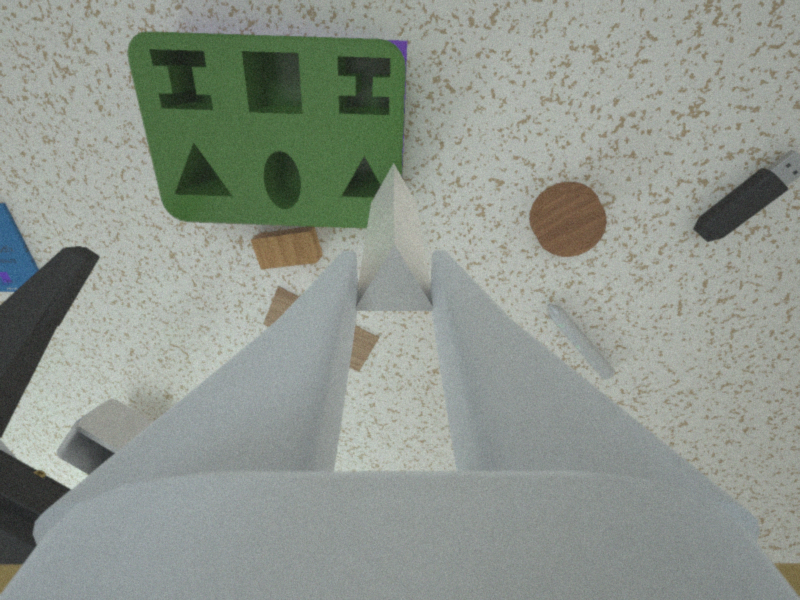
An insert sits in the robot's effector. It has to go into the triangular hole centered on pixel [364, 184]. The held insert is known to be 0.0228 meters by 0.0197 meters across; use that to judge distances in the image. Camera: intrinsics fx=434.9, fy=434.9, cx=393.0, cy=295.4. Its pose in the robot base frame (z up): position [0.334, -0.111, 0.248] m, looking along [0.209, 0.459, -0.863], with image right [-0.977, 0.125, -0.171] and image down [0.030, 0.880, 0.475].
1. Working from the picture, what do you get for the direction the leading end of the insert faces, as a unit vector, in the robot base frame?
[0.17, 0.00, -0.98]

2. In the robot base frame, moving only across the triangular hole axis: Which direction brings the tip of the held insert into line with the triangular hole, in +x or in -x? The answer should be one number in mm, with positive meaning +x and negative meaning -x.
14

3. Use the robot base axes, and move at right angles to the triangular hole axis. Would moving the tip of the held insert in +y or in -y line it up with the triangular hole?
-y

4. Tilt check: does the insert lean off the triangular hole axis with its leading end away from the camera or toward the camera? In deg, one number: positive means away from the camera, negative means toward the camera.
2

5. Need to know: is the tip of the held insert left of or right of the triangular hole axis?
right

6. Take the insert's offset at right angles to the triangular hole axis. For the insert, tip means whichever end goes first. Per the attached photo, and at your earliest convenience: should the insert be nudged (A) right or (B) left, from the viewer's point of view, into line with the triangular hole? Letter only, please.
B

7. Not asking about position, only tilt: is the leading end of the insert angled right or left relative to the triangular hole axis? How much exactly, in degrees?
left, 1°

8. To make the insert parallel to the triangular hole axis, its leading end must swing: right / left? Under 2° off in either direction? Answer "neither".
neither

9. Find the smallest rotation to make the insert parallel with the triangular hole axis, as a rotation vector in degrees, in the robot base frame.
[-1, 2, 0]

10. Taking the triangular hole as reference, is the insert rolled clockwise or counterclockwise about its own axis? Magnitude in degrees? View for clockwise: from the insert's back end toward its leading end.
counterclockwise, 2°

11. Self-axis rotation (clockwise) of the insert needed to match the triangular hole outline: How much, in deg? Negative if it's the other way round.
2
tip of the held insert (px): (393, 190)
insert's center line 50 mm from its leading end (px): (393, 221)
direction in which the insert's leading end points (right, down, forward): [0.00, -0.46, 0.89]
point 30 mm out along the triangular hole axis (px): (358, 201)
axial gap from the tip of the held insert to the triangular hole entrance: 3 mm
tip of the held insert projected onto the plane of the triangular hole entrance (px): (393, 188)
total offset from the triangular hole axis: 15 mm
